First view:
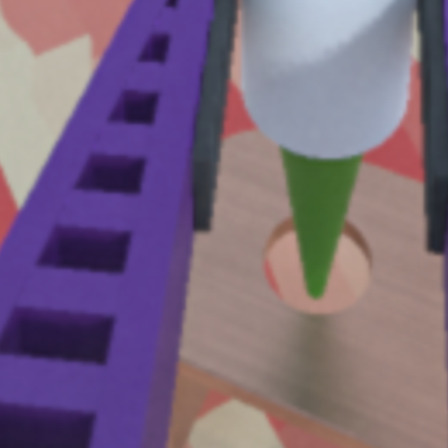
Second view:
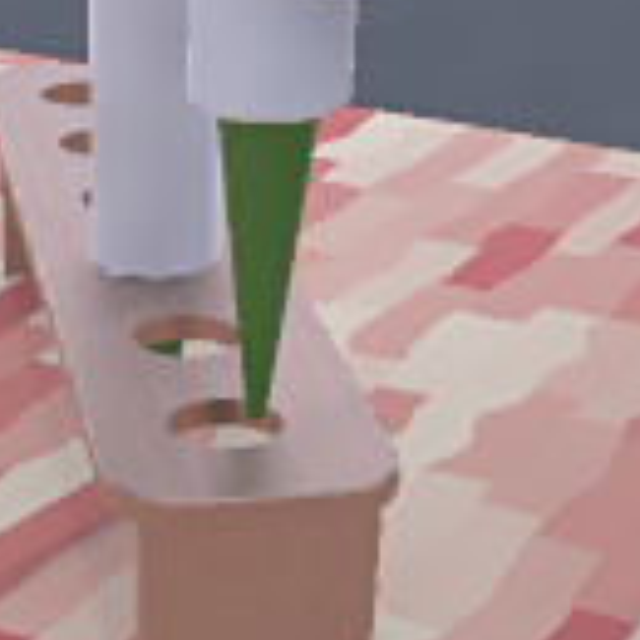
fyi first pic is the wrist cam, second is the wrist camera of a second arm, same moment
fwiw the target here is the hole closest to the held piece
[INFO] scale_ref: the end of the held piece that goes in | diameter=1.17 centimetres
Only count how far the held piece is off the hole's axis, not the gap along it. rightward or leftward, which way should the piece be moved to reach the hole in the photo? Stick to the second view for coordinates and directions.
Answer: leftward
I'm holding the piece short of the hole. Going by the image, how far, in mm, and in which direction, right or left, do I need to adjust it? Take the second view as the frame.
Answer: 3.6 mm, left
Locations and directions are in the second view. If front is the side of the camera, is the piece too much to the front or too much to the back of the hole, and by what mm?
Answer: Too much to the back, 1.9 mm.
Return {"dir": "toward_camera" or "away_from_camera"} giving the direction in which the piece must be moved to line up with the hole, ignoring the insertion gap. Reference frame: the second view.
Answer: {"dir": "toward_camera"}
